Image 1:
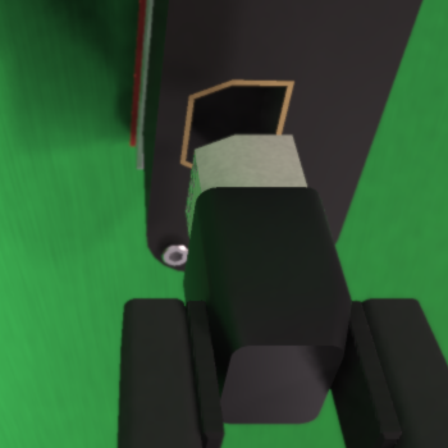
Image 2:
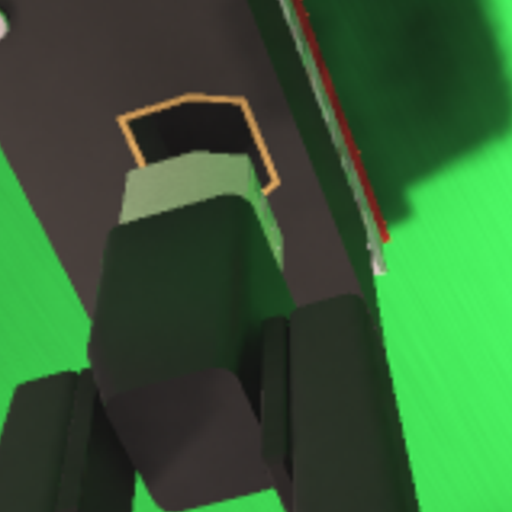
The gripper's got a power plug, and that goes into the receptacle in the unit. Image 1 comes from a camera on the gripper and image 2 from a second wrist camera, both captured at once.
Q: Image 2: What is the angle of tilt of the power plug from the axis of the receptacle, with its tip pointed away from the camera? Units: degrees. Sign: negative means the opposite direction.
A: -1
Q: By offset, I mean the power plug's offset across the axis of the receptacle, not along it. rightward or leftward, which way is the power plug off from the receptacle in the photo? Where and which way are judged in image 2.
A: rightward
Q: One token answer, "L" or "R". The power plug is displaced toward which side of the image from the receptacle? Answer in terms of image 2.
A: R
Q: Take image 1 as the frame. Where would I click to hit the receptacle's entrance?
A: (233, 131)
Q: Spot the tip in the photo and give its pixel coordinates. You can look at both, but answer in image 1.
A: (234, 180)
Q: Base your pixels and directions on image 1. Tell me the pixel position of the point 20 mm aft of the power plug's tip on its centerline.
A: (255, 281)
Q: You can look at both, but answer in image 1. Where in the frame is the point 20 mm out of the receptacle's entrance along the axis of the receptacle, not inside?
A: (246, 220)
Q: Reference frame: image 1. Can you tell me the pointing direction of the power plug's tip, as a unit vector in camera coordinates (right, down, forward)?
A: [0.00, -0.77, 0.64]
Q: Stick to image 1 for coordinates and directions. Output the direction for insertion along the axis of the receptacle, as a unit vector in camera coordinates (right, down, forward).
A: [0.03, -0.77, 0.64]
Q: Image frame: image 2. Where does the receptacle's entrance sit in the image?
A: (203, 159)
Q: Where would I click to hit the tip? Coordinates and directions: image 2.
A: (209, 211)
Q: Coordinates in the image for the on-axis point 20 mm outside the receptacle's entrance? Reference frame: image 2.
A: (202, 257)
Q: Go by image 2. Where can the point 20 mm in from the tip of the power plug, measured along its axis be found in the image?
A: (202, 324)
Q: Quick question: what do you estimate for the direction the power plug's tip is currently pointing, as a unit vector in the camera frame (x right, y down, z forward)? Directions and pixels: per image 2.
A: [0.00, -0.50, 0.87]
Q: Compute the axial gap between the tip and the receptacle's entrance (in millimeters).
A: 11.6
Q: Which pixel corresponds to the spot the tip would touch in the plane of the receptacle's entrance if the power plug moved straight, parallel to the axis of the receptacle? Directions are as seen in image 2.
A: (210, 157)
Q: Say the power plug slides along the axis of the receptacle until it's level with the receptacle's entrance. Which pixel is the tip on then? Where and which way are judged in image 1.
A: (227, 131)
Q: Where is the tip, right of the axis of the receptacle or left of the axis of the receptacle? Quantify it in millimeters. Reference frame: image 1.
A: 0.8 mm left
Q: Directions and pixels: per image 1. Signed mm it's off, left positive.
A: 0.8 mm
